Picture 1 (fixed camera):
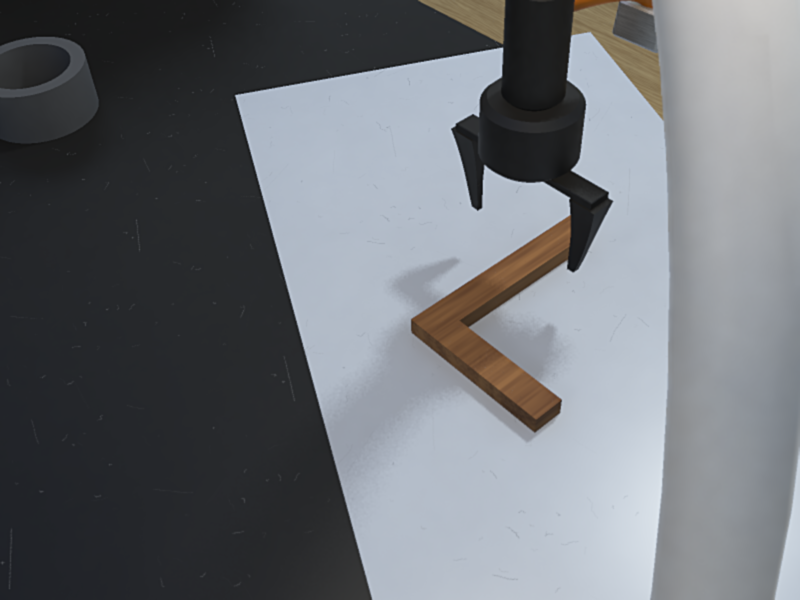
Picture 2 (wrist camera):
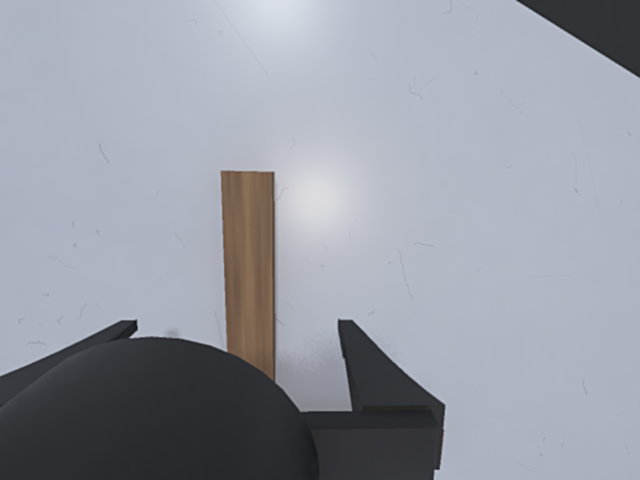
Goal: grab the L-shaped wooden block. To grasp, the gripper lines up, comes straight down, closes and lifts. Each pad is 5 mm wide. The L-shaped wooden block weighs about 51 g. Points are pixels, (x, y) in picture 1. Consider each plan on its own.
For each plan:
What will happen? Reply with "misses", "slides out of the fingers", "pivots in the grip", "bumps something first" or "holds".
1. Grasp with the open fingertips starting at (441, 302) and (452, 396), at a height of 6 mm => slides out of the fingers
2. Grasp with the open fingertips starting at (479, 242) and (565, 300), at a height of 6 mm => holds
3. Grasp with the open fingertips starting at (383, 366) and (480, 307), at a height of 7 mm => bumps something first
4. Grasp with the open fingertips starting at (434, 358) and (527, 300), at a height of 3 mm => holds
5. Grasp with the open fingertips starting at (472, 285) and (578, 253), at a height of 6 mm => bumps something first
